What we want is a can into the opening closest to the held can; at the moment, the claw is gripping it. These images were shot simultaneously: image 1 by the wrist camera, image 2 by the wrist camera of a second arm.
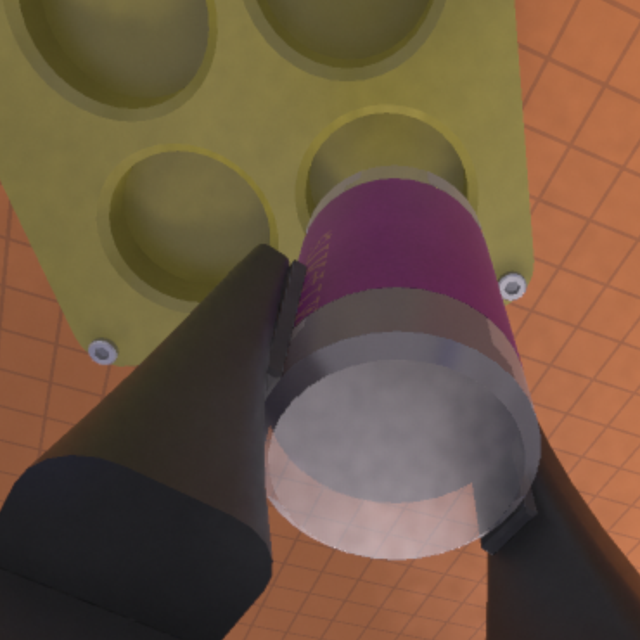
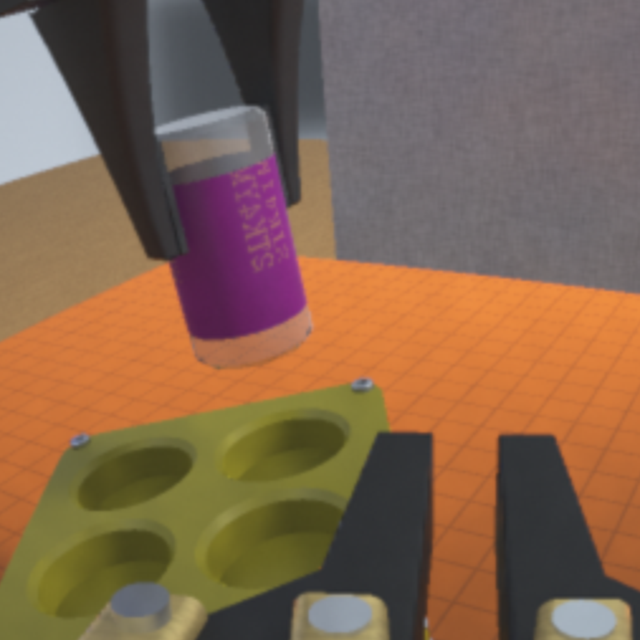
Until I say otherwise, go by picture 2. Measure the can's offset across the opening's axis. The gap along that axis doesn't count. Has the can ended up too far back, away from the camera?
Yes
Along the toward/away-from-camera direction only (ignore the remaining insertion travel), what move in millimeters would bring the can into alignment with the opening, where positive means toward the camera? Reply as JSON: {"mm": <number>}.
{"mm": 1}
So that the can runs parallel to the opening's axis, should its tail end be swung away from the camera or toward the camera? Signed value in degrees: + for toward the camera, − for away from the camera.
-0.1
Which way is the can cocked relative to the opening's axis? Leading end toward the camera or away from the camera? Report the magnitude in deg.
0.1° away
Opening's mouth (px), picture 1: [386, 200]
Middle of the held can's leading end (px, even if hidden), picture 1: [394, 251]
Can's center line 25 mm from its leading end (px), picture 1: [395, 317]
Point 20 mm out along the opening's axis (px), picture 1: [386, 236]
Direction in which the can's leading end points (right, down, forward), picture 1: [-0.01, -0.54, 0.84]
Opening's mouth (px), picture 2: [281, 443]
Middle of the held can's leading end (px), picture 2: [255, 345]
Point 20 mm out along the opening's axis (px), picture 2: [263, 376]
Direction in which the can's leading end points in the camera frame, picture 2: [0.16, 0.89, 0.43]
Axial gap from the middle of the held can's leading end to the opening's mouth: 28 mm
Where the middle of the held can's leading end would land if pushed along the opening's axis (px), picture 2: [280, 440]
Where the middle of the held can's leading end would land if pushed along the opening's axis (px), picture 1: [393, 197]
